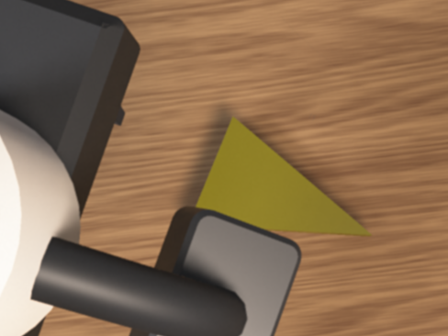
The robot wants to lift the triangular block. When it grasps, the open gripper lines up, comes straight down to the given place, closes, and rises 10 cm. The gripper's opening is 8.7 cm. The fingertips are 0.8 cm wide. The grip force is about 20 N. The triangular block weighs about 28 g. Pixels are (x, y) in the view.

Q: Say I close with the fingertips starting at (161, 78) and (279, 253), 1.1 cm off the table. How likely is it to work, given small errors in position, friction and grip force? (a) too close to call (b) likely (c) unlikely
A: a
